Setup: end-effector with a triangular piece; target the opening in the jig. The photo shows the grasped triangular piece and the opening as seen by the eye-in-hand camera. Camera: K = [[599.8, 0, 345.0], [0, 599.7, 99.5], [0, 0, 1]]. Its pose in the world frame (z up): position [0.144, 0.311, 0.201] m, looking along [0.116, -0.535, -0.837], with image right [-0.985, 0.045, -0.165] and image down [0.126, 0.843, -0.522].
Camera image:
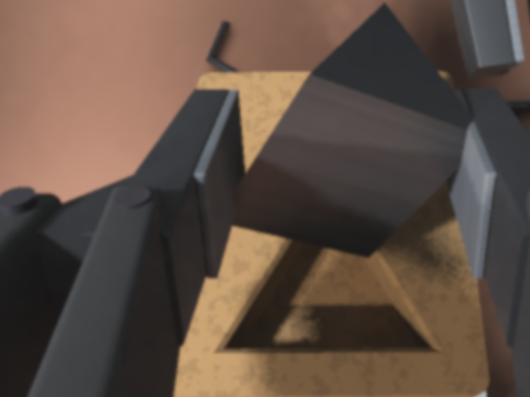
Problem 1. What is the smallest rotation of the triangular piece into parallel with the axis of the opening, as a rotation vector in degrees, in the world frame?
[-13, 29, -2]

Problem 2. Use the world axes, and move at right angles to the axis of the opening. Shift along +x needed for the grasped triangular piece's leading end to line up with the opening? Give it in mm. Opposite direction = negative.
-6.3

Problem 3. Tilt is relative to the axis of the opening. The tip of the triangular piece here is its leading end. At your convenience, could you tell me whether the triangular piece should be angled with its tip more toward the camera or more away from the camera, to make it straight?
Away

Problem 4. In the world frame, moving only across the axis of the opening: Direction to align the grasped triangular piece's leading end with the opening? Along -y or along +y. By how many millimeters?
+y, 16.3 mm

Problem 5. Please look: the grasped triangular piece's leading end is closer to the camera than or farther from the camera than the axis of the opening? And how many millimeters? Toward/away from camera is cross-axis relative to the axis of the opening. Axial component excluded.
farther, 16.9 mm

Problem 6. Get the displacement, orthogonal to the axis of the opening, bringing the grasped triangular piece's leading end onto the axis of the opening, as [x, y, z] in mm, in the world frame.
[-6.3, 16.3, -1.2]

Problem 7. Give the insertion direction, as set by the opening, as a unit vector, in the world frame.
[0.17, -0.01, -0.99]

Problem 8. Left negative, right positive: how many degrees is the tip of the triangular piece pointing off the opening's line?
-30°

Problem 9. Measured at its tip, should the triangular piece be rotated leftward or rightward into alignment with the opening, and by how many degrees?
Rightward, 30°
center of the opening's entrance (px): (328, 285)
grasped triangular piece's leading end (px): (295, 201)
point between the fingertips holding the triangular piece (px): (345, 134)
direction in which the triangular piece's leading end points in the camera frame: [-0.47, 0.65, 0.59]

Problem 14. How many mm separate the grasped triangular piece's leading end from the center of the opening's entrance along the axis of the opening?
Can't tell exactly from nearly end-on: roughly 0 to 10 mm. A look from the side would help.
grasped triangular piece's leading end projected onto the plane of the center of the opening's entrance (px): (297, 214)
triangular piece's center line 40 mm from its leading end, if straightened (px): (277, 103)
